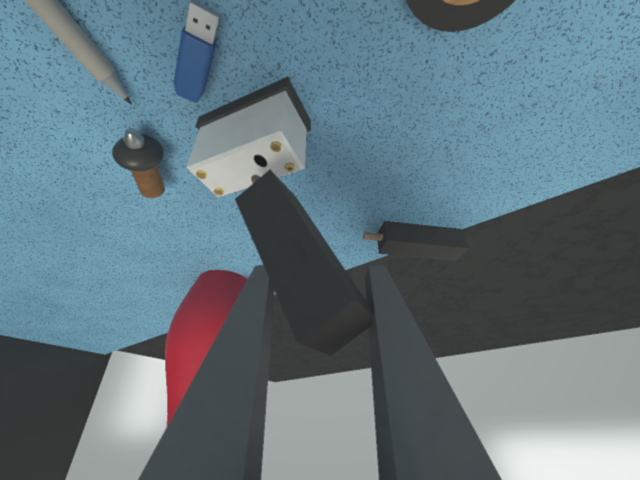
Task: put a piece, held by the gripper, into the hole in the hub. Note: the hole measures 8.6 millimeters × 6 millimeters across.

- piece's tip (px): (256,180)
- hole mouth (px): (260,161)
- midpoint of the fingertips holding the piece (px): (320,271)
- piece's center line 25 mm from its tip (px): (273,210)
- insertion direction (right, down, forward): [0.00, -0.83, 0.56]
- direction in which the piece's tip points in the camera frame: [-0.42, -0.64, 0.64]
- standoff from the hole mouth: 8.6 mm
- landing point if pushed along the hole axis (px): (258,167)

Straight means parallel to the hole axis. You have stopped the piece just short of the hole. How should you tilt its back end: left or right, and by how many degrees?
Left, 21°

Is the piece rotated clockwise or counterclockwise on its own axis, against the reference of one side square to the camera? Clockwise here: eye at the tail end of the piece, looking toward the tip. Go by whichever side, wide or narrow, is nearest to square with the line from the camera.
counterclockwise

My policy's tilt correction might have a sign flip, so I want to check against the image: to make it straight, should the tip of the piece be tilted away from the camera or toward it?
The tip should be tilted toward the camera.

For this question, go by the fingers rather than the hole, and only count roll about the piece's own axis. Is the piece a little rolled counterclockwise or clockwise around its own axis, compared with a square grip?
counterclockwise

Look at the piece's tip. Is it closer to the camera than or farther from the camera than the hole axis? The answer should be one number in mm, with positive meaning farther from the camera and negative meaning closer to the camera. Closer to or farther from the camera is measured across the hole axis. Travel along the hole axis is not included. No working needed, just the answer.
+4.5

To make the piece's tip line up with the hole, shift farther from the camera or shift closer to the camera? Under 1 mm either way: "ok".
closer
